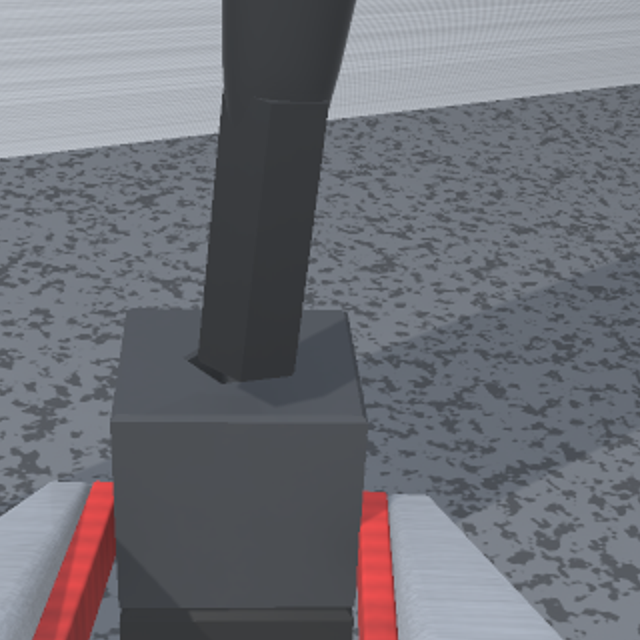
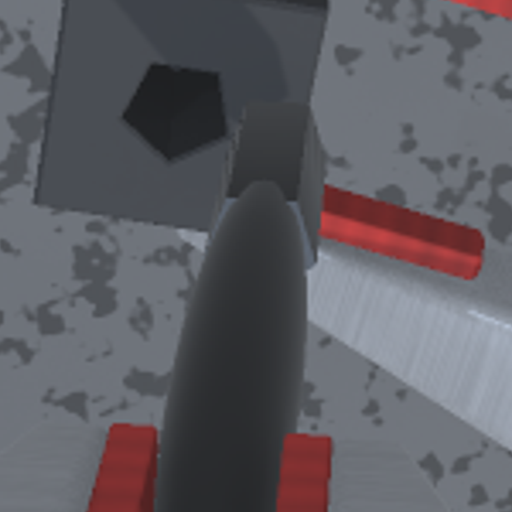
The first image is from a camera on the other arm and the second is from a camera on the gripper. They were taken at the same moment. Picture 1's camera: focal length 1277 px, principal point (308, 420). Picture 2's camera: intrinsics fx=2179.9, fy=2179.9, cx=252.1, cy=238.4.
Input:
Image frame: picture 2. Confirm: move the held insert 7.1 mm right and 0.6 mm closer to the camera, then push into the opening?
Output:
Not yet. That move goes the wrong way. Tilt the held insert's rear end 4 deg right and 6 deg farther from the camera, pivoting on its leading end. Turn it 9 deg clockwise, as seen from its rear end. Move the held insert 7.1 mm left and 0.6 mm closer to the camera. Then slide it straight in.
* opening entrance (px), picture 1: (238, 358)
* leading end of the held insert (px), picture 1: (247, 363)
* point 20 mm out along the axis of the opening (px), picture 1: (241, 107)
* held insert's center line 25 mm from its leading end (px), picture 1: (287, 6)
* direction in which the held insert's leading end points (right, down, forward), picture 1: [-0.12, 0.89, 0.43]
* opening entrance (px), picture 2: (177, 111)
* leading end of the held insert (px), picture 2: (277, 141)
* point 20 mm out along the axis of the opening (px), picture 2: (168, 242)
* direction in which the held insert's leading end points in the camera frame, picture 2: [0.06, -0.37, 0.93]
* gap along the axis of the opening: 3.4 mm
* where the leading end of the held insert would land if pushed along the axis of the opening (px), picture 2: (276, 121)
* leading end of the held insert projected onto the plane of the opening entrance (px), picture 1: (247, 403)
